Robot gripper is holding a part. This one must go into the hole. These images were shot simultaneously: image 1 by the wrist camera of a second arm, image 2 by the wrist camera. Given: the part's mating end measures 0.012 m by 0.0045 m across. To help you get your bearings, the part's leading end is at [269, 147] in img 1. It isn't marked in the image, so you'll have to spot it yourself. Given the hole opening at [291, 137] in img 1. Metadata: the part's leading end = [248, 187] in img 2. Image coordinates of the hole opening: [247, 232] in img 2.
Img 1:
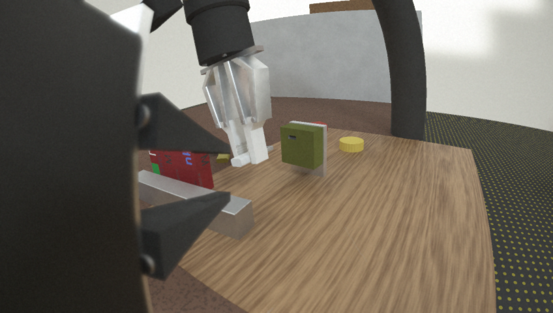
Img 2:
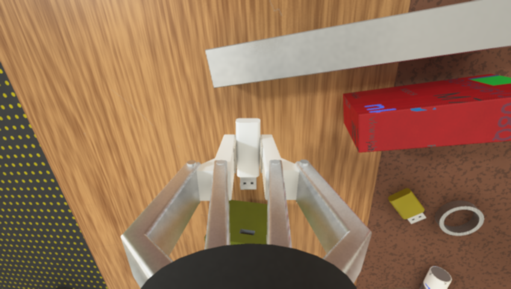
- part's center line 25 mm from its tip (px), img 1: [254, 154]
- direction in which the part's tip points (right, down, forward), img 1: [0.62, -0.31, 0.72]
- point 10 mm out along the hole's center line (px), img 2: [247, 222]
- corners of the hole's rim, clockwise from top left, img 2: [240, 228], [255, 230], [254, 235], [239, 233]
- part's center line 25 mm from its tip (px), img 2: [248, 158]
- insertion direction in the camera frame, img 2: [-0.01, 0.91, 0.42]
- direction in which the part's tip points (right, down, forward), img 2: [-0.01, 0.91, 0.42]
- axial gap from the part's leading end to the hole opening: 43.7 mm
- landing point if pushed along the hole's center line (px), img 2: [248, 231]
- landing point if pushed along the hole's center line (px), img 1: [291, 137]
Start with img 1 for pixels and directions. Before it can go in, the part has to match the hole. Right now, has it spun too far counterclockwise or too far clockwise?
counterclockwise
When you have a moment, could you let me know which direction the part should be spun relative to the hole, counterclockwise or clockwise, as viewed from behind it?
Clockwise
